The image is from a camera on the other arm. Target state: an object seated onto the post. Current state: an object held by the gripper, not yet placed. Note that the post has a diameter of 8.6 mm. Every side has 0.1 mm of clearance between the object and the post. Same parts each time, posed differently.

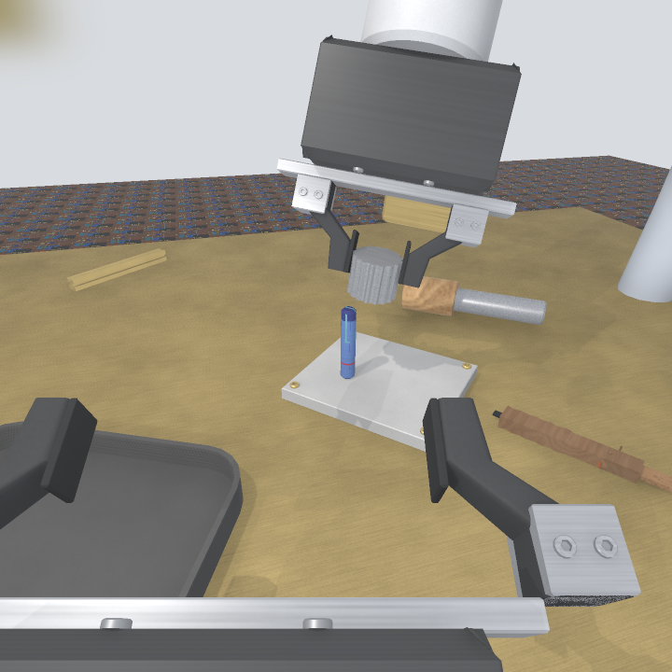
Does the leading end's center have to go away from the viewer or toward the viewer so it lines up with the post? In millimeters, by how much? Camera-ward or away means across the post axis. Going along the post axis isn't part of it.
away, 3 mm
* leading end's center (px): [371, 292]
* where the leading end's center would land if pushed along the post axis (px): [370, 311]
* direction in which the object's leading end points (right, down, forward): [-0.13, 0.84, 0.53]

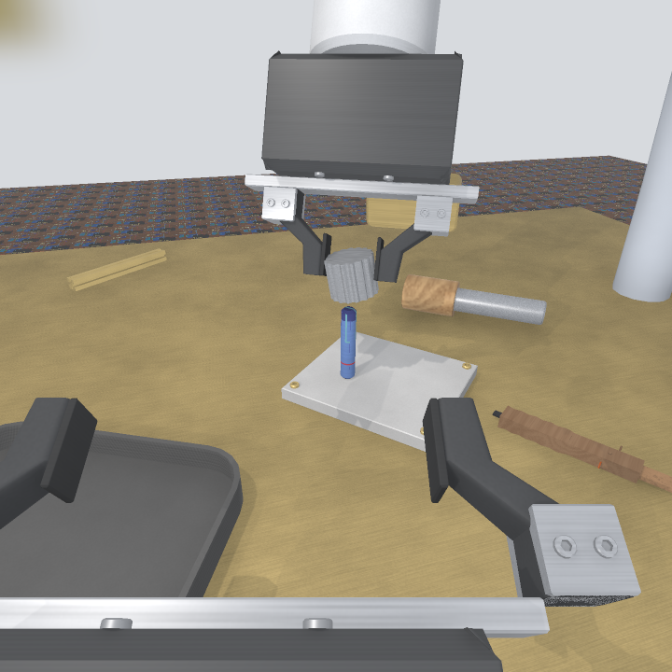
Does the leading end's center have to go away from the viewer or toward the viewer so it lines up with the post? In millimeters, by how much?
away, 1 mm
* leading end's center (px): [354, 293]
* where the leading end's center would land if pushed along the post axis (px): [354, 309]
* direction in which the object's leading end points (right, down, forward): [0.17, 0.88, 0.45]

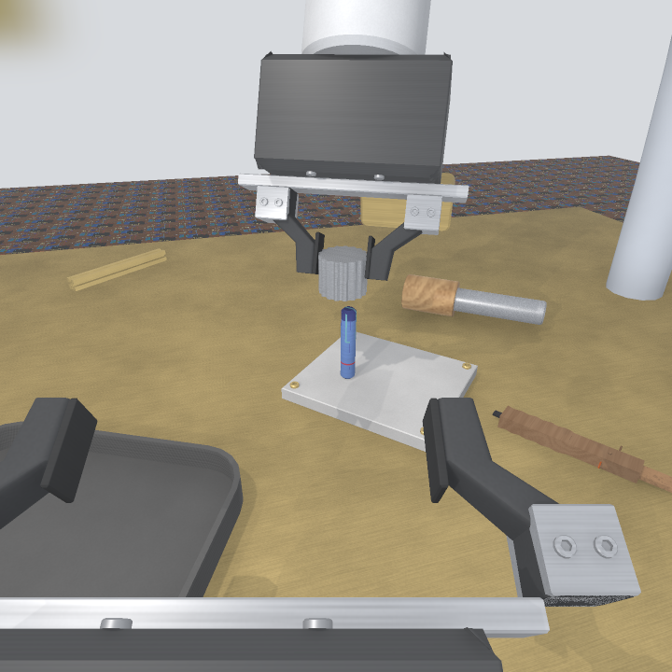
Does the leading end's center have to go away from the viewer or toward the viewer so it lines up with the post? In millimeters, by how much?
toward, 3 mm
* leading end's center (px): [342, 291]
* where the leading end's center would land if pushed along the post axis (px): [342, 306]
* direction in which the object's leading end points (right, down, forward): [0.00, 0.87, 0.49]

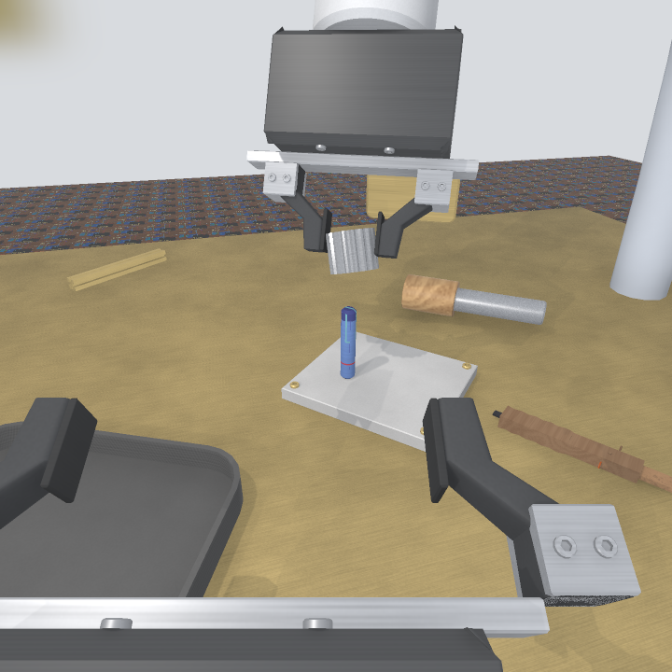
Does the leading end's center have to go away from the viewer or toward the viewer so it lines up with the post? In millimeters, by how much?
toward, 3 mm
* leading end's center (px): [354, 271]
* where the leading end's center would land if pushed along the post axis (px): [353, 306]
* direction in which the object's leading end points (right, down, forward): [0.13, 0.98, 0.16]
